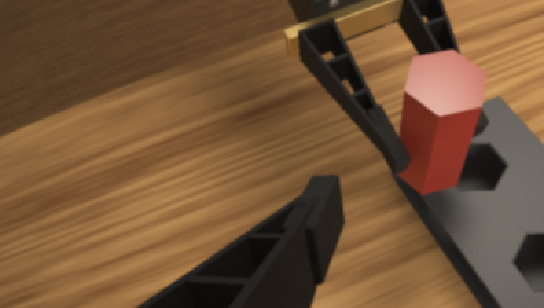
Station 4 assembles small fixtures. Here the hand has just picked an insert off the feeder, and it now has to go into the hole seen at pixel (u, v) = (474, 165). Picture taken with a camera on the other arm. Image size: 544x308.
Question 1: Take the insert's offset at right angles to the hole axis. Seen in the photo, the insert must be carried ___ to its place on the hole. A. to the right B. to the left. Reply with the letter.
A
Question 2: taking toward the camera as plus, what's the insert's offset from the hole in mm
+16 mm
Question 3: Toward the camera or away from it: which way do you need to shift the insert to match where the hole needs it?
Away
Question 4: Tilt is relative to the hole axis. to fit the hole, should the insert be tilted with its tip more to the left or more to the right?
right
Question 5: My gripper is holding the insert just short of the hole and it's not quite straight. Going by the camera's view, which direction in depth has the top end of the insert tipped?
Toward the camera
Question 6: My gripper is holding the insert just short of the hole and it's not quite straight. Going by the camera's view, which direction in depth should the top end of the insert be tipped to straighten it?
Away from the camera
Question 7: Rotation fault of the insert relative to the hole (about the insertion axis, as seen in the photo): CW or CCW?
CCW
